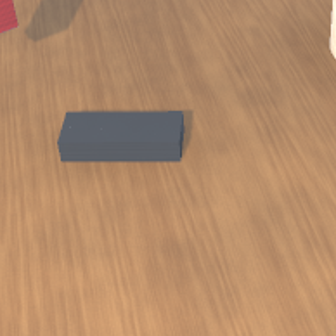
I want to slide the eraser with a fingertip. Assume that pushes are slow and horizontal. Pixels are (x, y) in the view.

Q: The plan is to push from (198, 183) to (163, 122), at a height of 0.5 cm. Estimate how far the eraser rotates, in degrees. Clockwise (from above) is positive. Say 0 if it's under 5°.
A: -36
